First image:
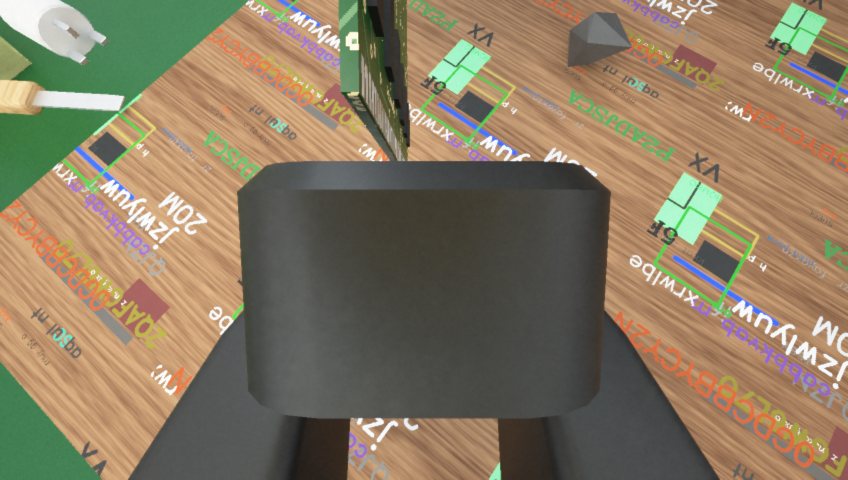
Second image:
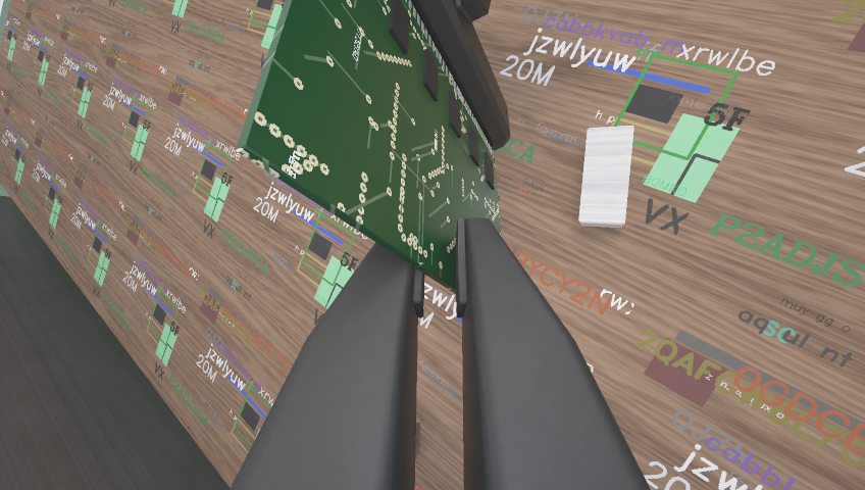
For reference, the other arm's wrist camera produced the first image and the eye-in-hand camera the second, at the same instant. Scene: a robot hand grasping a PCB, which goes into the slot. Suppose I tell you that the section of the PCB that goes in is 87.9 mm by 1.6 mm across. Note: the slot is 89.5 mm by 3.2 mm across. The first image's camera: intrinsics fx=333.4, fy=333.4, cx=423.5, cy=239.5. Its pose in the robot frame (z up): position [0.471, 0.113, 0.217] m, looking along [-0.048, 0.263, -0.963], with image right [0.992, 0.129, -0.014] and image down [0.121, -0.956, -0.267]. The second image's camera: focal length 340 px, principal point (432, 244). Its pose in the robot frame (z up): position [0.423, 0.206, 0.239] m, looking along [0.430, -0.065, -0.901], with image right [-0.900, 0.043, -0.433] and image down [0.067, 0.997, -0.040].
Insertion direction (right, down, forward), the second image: [0.01, -0.90, 0.44]
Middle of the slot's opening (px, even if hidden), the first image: (401, 193)
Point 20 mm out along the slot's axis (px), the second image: (440, 101)
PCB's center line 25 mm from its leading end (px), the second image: (440, 126)
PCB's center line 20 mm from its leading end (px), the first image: (393, 66)
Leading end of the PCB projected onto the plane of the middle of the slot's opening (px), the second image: (440, 46)
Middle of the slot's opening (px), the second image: (440, 53)

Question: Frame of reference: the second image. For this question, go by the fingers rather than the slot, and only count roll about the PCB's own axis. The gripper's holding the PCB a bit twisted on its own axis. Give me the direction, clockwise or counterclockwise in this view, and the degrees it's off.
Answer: Counterclockwise, 27.1°

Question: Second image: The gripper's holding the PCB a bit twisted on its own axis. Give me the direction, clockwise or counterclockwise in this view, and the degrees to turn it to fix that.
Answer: Clockwise, 27.1°

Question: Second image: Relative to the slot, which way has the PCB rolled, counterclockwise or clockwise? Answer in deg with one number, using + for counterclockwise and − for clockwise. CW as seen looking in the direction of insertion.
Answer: 0.0

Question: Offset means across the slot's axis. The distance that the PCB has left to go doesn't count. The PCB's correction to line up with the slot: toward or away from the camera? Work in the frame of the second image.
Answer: Away

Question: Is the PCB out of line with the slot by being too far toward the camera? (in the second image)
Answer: Yes
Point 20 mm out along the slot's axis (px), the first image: (400, 101)
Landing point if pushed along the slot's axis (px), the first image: (394, 193)
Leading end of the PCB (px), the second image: (440, 60)

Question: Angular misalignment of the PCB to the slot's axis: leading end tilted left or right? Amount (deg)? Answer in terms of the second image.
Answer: Left, 0.2 degrees

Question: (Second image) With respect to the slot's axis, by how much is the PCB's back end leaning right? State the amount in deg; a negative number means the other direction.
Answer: 0.2
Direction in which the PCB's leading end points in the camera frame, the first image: [0.00, 1.00, 0.10]
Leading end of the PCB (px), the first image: (394, 162)

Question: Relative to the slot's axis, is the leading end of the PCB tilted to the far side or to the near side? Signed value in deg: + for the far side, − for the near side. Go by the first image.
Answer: -0.3

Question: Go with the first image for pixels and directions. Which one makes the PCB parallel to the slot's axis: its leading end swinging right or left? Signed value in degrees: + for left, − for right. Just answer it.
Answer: 0.1
